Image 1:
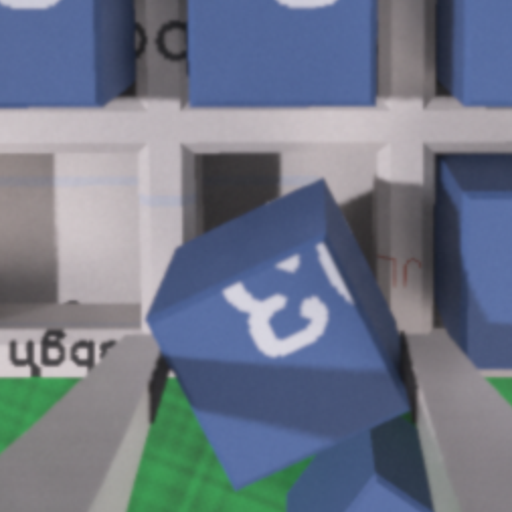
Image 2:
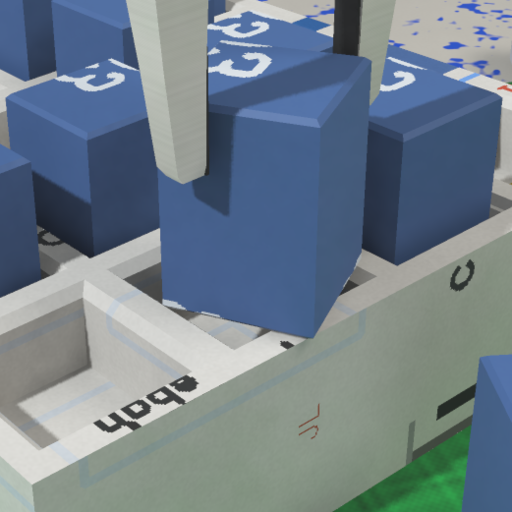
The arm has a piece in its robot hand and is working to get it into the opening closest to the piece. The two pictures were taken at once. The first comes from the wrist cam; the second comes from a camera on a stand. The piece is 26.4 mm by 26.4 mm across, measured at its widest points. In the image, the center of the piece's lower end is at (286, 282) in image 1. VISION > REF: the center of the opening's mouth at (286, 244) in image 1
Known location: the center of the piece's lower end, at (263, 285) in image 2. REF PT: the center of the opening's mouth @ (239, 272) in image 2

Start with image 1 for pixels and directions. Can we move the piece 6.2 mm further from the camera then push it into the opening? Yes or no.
No. That move goes the wrong way. Turn the piece 26.2° clockwise, as seen from its back end. Shift the piece 6.2 mm nearer to the camera. Then push it straight in.
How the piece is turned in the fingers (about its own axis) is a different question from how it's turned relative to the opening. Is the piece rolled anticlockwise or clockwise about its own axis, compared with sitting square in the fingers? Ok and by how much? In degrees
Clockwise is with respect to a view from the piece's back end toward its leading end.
anticlockwise, 26.2°
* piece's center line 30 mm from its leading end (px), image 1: (281, 342)
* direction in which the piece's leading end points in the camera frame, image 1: [0.02, -0.13, 0.99]
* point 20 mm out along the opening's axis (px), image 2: (239, 172)
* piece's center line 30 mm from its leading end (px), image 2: (265, 129)
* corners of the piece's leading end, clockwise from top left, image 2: (223, 239), (354, 264), (309, 338), (170, 307)
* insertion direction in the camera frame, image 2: [0.08, 0.87, 0.50]
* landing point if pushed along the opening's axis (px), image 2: (263, 286)
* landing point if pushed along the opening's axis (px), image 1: (286, 281)
